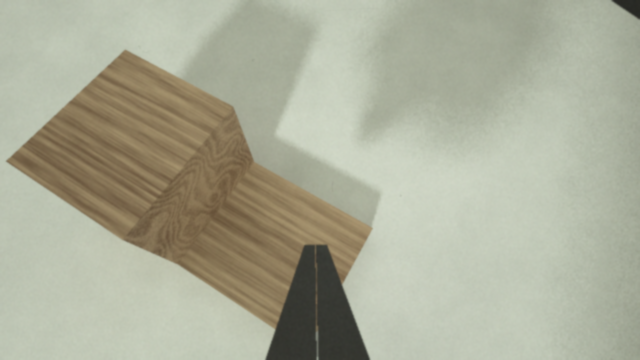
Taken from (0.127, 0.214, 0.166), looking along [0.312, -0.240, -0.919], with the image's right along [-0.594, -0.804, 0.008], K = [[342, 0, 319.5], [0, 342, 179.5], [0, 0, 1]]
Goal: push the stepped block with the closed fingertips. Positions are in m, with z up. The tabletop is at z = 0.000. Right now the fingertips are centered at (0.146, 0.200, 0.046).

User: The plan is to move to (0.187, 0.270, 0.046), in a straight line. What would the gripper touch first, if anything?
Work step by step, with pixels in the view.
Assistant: Path of the gripper's tip: (315, 252) to (79, 276)
Height above the table: 0.046 m to 0.046 m
Nothing is in the way.
Answer: Nothing

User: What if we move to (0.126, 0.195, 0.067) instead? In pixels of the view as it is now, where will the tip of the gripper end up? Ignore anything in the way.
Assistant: (372, 285)

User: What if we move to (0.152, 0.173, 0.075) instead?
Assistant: (379, 161)

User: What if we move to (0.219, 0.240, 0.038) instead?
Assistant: (131, 170)

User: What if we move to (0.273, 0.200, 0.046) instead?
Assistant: (154, 32)
